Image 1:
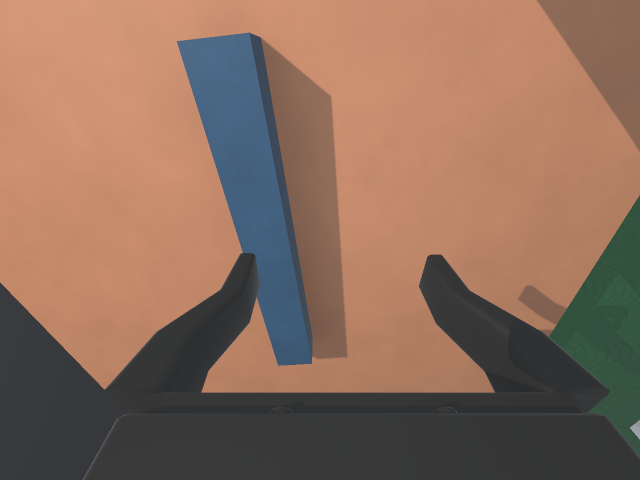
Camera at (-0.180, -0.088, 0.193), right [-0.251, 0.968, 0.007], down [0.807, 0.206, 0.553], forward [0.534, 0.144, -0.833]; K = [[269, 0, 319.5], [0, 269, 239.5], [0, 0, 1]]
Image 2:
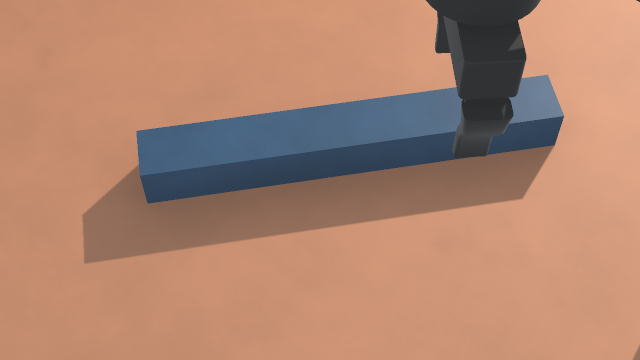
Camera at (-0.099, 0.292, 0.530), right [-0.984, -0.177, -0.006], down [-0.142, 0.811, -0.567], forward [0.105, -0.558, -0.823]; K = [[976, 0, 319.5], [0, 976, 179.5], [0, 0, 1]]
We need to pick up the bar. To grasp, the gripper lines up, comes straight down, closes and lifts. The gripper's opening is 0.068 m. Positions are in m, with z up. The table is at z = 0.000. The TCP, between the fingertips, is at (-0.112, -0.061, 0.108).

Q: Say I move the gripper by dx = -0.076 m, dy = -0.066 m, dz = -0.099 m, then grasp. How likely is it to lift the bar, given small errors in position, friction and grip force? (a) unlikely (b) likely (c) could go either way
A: c

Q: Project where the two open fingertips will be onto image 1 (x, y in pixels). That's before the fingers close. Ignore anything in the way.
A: (186, 20) and (315, 22)

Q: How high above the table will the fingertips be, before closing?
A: 0.010 m
